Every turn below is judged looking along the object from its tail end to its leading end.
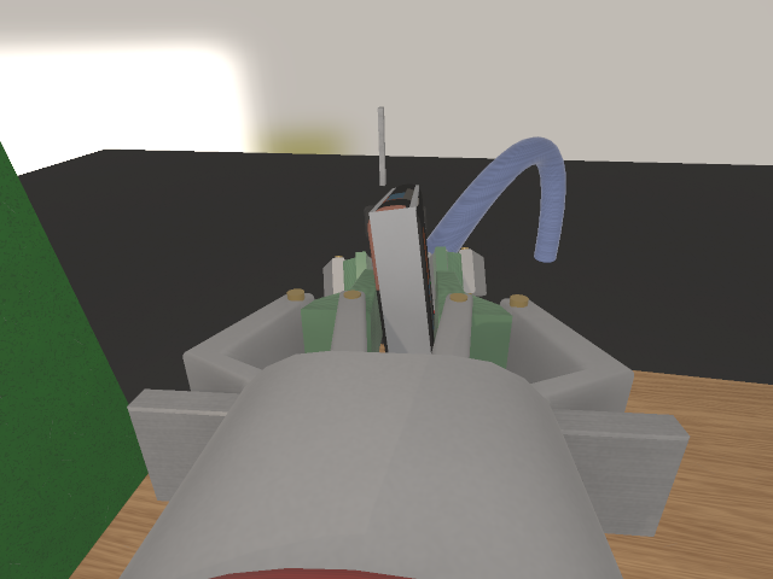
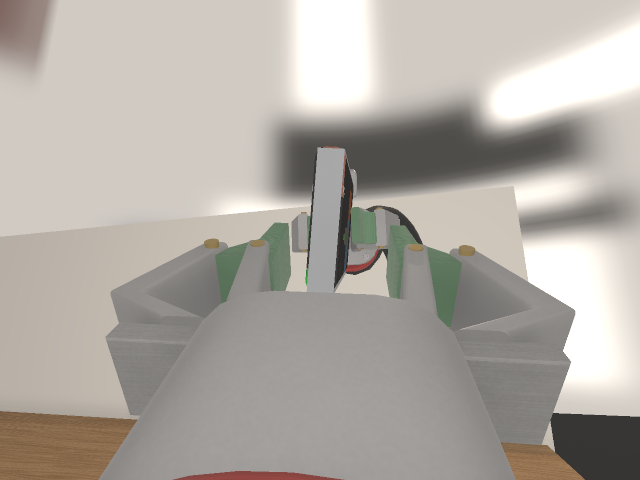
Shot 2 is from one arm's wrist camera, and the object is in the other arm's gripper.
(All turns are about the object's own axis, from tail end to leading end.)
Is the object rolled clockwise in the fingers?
no

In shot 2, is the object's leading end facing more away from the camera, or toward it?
toward
